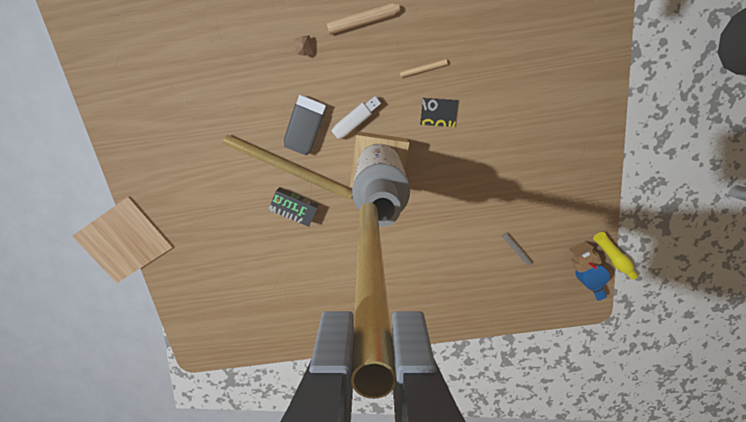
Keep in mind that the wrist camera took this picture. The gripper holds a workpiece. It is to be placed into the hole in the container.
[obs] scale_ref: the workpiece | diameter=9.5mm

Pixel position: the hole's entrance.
(382, 209)

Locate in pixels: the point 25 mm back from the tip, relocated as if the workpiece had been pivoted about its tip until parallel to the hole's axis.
(368, 227)

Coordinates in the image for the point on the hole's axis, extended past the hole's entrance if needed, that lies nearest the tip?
(382, 212)

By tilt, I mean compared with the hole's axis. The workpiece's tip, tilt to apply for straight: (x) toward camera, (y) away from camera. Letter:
x

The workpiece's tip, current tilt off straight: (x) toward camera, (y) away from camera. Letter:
y

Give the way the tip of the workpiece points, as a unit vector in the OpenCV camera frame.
[-0.02, -0.28, 0.96]

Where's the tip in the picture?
(368, 210)

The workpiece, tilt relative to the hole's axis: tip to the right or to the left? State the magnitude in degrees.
1 deg left

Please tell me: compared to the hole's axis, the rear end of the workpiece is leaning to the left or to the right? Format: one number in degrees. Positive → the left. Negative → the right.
-1

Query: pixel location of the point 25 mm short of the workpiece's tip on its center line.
(369, 225)

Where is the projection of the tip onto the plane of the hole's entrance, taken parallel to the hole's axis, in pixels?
(368, 208)

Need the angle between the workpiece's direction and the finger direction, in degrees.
3

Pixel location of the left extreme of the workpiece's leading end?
(360, 211)

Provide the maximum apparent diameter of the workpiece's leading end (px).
17

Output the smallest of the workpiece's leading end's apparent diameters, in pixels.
17

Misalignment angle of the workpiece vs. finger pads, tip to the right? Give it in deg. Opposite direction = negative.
-1
